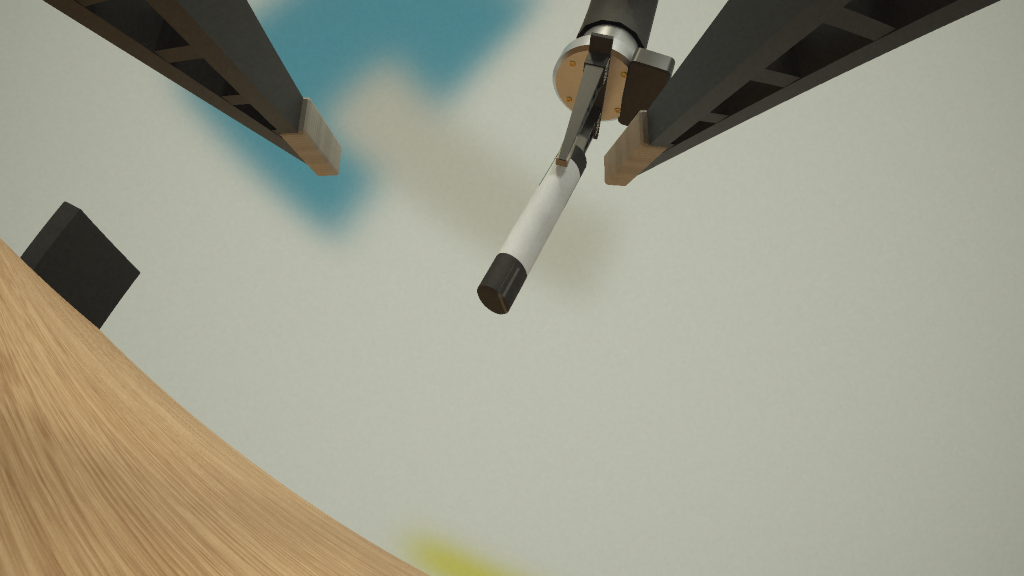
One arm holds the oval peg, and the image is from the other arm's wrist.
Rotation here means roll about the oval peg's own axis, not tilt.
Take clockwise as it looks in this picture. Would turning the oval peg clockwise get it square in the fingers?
Yes
